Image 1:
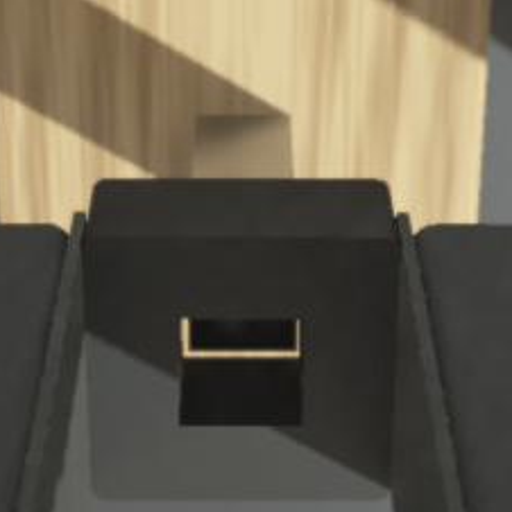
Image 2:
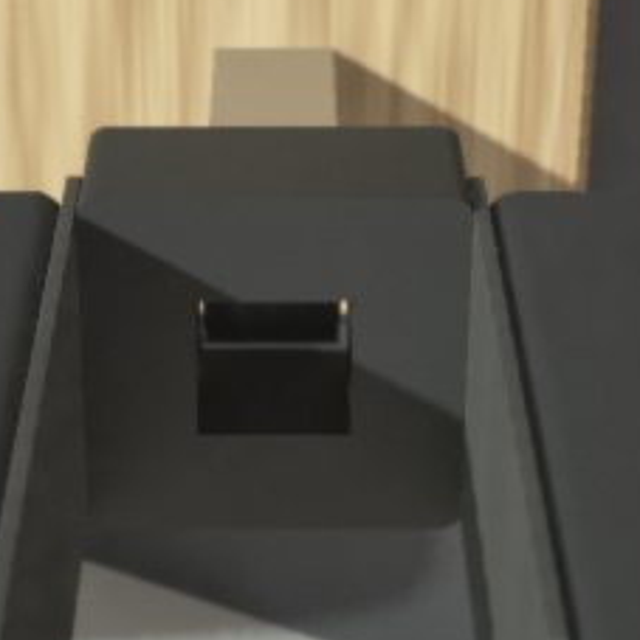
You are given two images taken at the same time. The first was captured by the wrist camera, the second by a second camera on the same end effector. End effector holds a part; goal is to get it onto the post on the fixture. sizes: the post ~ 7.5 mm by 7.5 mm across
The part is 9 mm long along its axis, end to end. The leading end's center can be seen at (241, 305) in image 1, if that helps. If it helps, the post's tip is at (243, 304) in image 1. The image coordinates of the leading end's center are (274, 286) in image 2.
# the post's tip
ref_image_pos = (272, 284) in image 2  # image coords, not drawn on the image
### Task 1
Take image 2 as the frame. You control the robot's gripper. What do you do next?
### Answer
It's lined up and straight, so guide it straight on.
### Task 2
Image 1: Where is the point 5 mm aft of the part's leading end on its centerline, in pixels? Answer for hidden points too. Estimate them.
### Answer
(240, 344)
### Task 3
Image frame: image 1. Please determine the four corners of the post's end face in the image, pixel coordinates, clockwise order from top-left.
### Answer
(187, 255), (299, 256), (297, 352), (188, 352)
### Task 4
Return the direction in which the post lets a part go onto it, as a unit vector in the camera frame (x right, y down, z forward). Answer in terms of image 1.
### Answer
[0.00, -0.41, 0.91]
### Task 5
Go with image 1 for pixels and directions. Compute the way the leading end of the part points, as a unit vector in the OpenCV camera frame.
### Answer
[0.00, -0.42, 0.91]
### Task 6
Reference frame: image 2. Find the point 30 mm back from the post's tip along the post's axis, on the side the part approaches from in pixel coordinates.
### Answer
(270, 636)
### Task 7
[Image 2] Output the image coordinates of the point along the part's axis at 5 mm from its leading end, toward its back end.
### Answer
(274, 333)
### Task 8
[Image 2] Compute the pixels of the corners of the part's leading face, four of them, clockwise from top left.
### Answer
(88, 123), (461, 124), (448, 438), (99, 437)
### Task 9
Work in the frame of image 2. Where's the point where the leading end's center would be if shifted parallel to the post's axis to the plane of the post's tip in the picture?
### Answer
(274, 284)
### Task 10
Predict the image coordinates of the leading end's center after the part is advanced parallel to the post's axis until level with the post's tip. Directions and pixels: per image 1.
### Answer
(241, 304)
